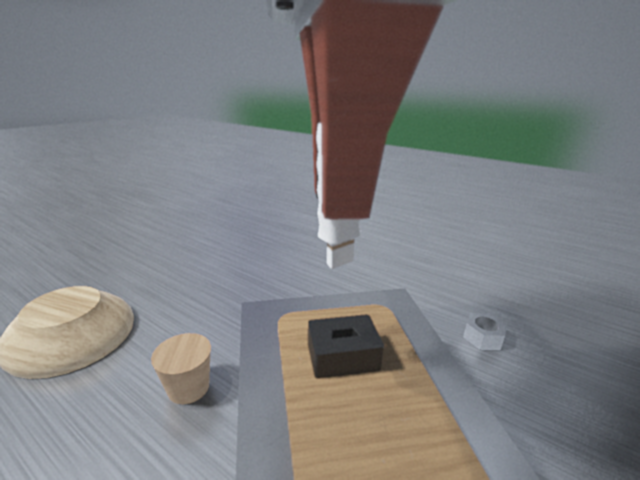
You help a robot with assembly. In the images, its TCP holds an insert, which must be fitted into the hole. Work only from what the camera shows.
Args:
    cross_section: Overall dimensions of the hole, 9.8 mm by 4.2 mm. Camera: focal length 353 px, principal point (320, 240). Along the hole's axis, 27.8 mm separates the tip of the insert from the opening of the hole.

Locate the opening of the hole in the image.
(344, 332)
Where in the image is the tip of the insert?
(339, 263)
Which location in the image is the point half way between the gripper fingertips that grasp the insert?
(339, 204)
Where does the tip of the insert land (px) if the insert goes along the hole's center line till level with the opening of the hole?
(335, 333)
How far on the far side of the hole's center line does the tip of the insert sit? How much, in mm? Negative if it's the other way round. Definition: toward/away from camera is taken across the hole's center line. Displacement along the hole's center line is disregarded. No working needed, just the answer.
-1
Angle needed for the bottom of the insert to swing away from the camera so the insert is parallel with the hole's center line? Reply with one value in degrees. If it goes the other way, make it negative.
1.0
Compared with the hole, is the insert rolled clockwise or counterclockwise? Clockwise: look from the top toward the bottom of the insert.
counterclockwise
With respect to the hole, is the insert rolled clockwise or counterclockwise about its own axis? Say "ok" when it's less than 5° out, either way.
counterclockwise
